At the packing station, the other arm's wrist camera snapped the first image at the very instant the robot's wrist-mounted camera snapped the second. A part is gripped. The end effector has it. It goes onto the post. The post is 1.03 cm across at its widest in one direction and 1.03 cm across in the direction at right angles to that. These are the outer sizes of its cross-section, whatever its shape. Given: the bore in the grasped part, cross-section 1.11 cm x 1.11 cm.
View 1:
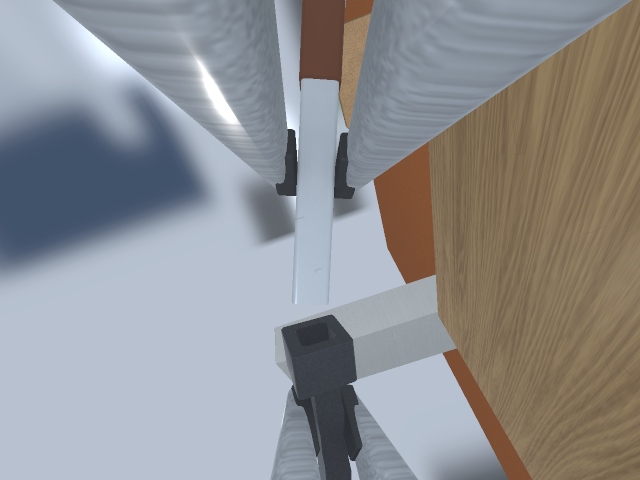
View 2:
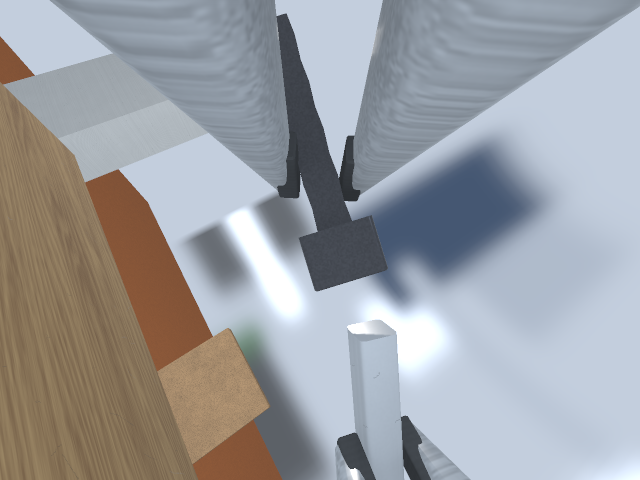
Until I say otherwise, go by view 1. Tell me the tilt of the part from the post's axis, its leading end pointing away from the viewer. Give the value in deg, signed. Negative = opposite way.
-11
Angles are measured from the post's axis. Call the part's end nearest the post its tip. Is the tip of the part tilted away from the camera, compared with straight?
No
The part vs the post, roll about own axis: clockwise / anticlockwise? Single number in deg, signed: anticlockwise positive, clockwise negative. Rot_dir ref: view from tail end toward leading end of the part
-16
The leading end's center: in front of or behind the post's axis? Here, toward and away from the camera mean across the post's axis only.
behind
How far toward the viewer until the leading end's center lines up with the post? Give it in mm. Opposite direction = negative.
8.1
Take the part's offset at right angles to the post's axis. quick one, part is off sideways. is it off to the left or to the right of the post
to the right
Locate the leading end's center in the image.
[314, 333]
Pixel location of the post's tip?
[310, 299]
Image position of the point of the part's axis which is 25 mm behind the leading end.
[323, 398]
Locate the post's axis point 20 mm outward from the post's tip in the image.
[307, 366]
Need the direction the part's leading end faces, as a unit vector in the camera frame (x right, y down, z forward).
[-0.11, -0.97, -0.23]
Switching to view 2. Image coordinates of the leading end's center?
[349, 276]
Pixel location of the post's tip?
[371, 329]
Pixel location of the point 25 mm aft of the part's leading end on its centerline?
[322, 190]
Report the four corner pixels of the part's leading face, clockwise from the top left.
[317, 281], [376, 263], [389, 269], [314, 292]
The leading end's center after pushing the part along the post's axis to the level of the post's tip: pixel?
[352, 319]
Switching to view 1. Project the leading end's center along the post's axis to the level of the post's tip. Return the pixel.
[316, 293]
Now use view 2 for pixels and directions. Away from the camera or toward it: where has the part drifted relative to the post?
Away from it
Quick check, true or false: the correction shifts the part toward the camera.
True
